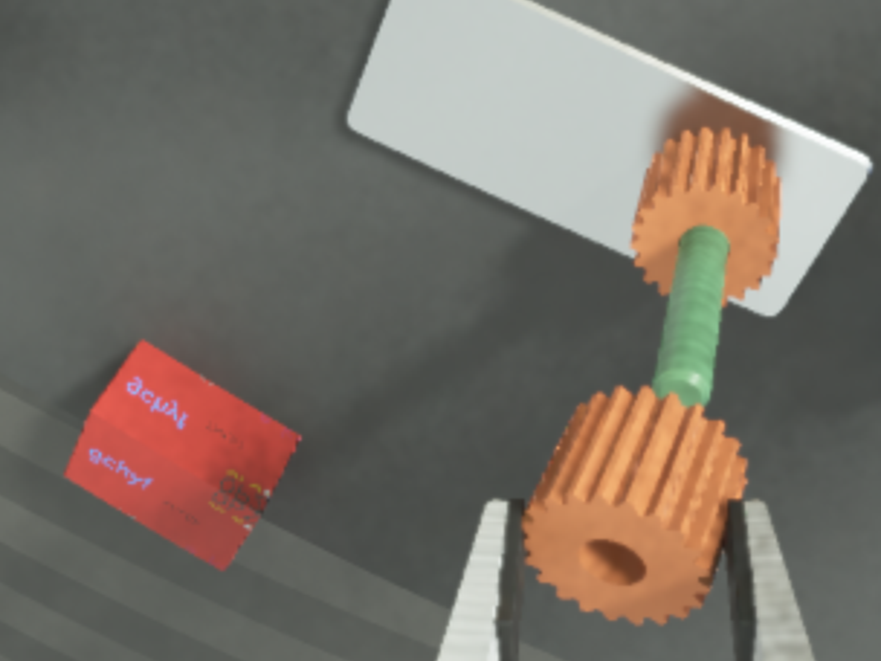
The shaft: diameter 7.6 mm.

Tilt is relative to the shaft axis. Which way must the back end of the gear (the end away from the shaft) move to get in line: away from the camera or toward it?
Toward it
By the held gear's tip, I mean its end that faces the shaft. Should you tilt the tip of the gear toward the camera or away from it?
away
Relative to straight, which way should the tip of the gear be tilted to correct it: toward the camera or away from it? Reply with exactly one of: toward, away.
away
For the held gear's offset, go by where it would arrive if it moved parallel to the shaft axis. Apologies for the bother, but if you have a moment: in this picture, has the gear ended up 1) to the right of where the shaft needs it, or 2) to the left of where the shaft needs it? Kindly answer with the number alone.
2
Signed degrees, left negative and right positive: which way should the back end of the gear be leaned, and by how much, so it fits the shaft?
+9°
